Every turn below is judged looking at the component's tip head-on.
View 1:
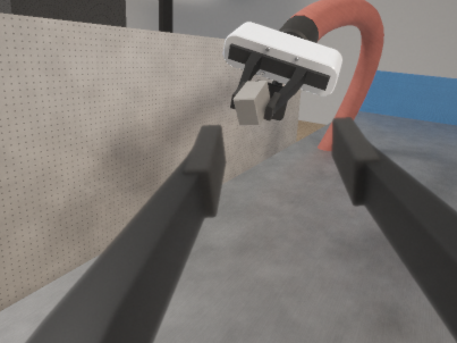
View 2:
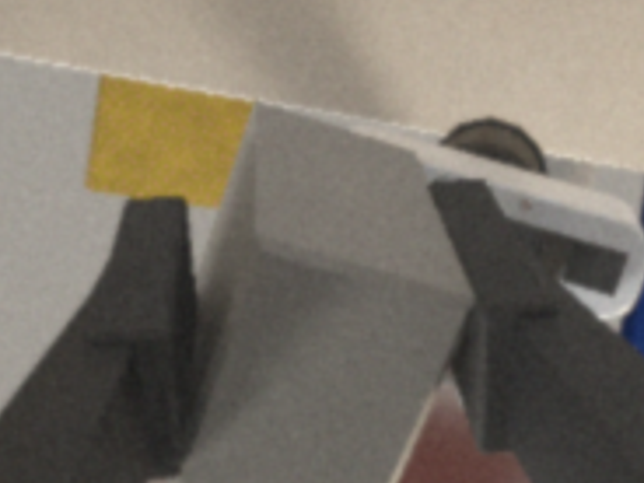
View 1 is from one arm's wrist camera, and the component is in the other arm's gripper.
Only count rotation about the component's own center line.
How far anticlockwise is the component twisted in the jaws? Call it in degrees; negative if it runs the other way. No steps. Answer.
+22

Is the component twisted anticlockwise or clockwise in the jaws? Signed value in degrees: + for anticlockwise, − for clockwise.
+22
